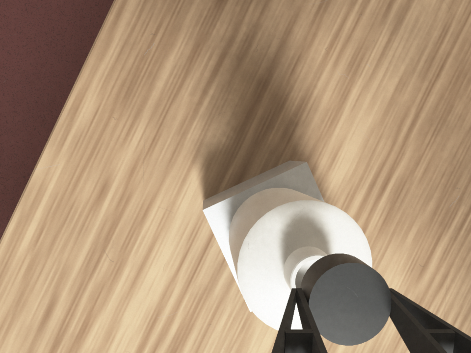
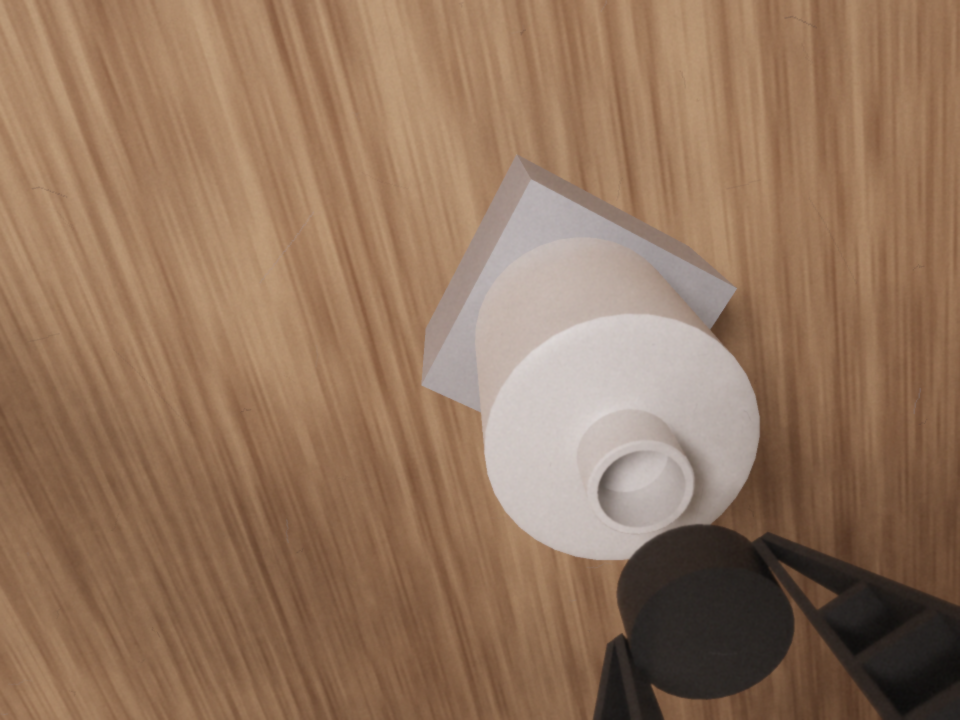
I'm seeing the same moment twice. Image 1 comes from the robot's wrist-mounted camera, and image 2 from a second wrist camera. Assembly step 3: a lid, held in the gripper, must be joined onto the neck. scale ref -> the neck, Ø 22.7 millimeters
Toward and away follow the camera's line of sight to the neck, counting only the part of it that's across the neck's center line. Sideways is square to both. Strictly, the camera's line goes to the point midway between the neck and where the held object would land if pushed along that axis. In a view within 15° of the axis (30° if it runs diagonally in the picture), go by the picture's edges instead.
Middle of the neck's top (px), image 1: (317,281)
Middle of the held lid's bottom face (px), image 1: (337,291)
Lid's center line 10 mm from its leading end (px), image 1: (347,301)
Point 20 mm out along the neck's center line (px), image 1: (331,297)
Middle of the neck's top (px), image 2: (641,489)
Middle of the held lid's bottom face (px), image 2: (691,587)
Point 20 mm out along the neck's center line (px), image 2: (665,545)
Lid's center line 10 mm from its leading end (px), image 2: (708,625)
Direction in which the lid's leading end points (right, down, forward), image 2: [-0.04, -0.37, 0.93]
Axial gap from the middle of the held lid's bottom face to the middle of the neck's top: 27.5 mm
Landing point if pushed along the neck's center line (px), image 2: (655,505)
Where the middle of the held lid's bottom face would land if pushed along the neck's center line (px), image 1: (316,269)

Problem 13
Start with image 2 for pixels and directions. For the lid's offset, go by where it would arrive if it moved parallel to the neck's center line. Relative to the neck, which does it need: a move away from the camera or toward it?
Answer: toward
